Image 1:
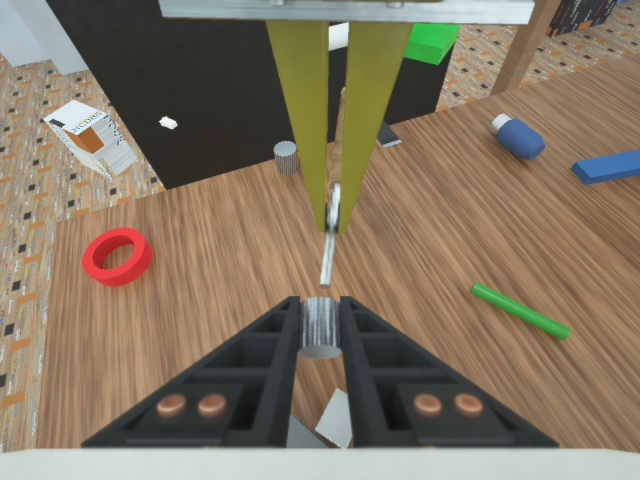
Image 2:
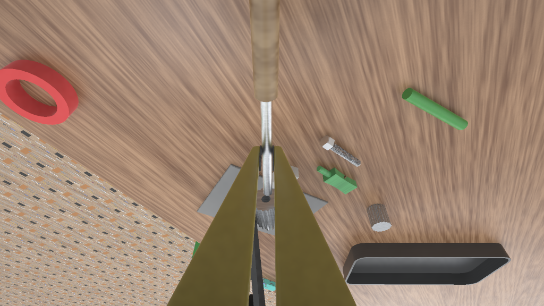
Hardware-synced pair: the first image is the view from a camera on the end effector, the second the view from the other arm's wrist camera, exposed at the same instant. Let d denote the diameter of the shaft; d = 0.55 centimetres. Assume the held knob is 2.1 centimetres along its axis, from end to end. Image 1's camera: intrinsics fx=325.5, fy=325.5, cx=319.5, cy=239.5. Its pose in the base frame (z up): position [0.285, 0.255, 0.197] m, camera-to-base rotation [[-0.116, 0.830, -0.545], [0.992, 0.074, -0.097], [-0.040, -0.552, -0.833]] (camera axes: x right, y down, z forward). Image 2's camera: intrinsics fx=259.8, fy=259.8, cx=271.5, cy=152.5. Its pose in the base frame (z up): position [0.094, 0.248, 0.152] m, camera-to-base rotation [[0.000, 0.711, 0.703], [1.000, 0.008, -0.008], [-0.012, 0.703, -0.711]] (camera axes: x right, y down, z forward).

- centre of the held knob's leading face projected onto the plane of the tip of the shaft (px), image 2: [265, 189]
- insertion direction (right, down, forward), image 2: [0.00, -0.73, -0.68]
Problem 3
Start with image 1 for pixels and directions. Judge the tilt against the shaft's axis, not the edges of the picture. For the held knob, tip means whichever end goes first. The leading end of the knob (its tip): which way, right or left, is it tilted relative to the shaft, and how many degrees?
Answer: Left, 7°
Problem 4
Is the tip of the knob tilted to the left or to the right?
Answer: The tip is tilted to the left.
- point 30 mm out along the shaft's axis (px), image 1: [316, 351]
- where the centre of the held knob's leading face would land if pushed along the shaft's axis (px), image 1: [322, 288]
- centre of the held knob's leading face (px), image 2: [266, 198]
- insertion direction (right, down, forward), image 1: [0.12, -0.81, 0.57]
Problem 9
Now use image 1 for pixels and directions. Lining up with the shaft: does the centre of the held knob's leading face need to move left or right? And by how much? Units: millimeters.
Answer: right, 1 mm
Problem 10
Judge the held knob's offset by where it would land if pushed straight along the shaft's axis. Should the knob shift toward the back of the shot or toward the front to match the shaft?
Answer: Toward the front
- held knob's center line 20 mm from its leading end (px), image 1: [319, 350]
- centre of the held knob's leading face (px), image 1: [319, 306]
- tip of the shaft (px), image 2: [267, 192]
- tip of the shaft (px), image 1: [324, 286]
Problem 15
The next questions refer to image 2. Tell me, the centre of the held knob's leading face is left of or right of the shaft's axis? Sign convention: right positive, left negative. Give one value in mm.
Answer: -1
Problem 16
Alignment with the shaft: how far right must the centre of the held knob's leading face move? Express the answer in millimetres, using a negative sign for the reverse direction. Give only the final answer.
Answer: 1
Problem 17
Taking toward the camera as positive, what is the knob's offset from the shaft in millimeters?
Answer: -2 mm
